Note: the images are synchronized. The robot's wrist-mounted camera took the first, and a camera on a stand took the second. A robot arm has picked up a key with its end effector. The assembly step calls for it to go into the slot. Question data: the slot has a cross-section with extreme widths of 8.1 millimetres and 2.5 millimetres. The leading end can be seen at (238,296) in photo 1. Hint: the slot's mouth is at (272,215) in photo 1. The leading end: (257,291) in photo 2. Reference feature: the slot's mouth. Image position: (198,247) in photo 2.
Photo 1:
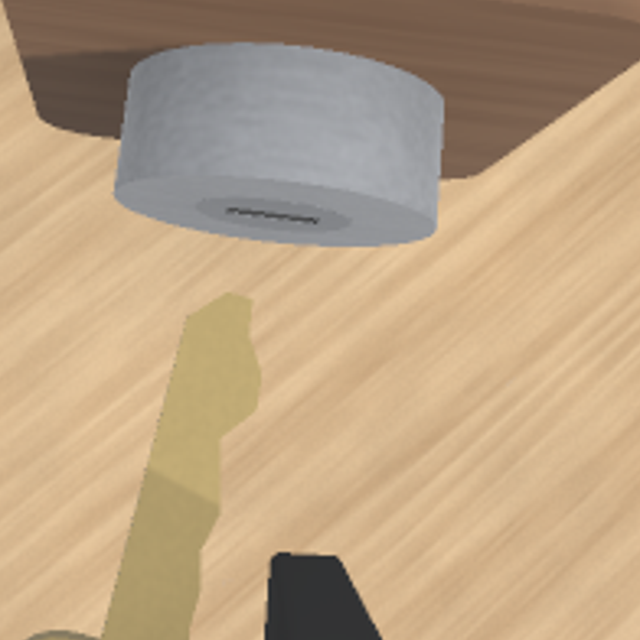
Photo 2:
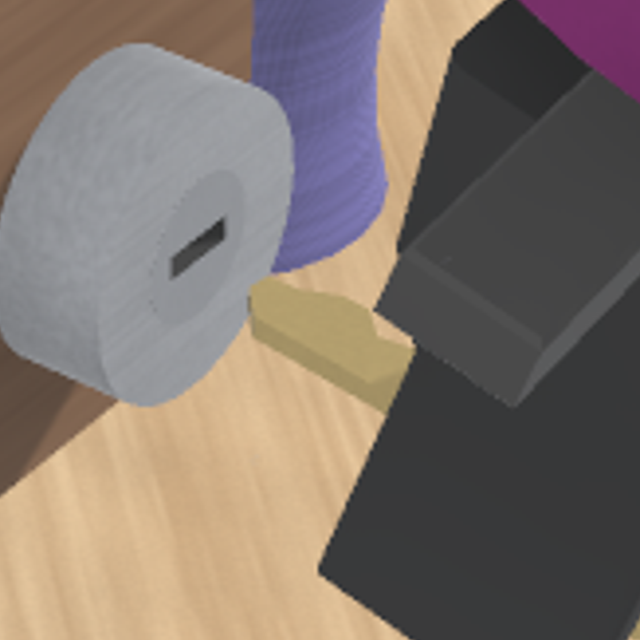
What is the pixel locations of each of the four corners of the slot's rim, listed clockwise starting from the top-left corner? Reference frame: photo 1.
(228,206), (320,218), (315,223), (225,211)

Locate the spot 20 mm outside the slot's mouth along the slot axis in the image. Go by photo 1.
(248,448)

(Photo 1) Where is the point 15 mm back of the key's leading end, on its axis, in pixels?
(194,471)

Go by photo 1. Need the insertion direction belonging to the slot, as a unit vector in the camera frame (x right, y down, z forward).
[0.12, -0.96, 0.27]

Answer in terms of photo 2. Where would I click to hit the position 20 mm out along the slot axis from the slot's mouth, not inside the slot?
(399,332)

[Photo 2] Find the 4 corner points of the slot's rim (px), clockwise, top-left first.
(170,257), (226,213), (225,238), (170,281)

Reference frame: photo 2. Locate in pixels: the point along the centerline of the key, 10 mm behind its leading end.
(348,343)

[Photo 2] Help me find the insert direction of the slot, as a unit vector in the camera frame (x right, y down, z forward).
[-0.83, -0.33, 0.45]

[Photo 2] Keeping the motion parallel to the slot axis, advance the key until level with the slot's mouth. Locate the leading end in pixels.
(183,260)

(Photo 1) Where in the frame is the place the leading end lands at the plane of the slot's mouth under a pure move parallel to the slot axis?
(248,212)

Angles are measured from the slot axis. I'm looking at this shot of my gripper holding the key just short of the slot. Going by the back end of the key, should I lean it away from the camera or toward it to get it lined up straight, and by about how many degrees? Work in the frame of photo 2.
Away from the camera, 6°

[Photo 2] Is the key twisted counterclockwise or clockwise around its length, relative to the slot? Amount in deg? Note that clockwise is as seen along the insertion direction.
0 degrees

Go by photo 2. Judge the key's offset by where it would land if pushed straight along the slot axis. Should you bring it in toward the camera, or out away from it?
Out away from it

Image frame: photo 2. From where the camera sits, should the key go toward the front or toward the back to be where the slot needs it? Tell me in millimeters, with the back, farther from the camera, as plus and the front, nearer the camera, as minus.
+1.6 mm
